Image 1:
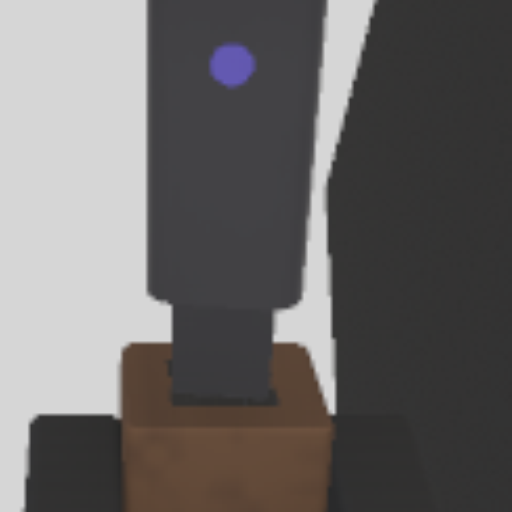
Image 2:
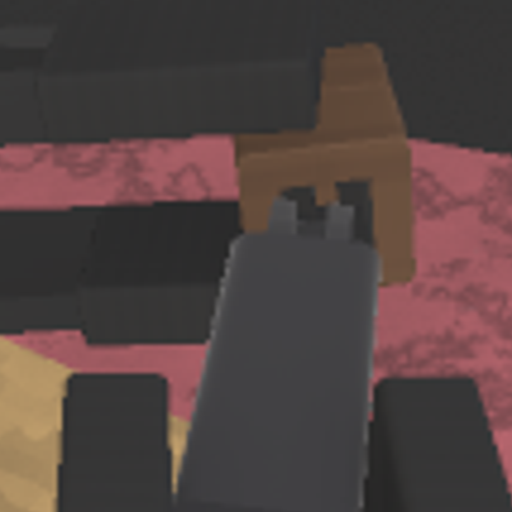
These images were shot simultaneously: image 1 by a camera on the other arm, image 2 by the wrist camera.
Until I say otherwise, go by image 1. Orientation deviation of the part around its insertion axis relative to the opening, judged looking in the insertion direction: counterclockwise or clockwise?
clockwise

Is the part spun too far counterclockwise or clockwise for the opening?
Clockwise

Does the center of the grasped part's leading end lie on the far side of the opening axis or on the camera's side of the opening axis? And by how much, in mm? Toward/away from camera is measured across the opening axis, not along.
Camera's side, 2.2 mm

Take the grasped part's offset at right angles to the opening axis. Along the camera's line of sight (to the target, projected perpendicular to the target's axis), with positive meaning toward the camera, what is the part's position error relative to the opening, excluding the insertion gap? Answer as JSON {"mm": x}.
{"mm": 2.2}

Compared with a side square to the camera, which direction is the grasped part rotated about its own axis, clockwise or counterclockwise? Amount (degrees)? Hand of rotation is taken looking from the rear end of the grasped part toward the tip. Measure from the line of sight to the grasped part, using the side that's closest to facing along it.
Clockwise, 3°

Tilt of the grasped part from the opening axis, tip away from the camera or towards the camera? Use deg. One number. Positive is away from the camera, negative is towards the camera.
10

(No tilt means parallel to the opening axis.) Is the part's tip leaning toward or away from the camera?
It's leaning away from the camera.
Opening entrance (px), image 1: (221, 382)
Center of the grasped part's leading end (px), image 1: (223, 370)
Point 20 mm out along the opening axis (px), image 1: (230, 178)
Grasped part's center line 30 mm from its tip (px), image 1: (237, 60)
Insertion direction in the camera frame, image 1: [0.00, 0.89, 0.45]
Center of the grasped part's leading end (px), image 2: (310, 235)
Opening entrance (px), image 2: (328, 223)
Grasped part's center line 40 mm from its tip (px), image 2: (276, 460)
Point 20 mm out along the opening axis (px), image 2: (348, 322)
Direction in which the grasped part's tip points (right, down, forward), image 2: [0.15, -0.56, 0.81]
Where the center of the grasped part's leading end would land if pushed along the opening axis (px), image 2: (308, 224)
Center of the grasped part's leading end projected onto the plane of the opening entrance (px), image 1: (222, 392)

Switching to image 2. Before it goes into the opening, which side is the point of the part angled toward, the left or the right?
It's angled toward the right.

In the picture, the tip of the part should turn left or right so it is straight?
left
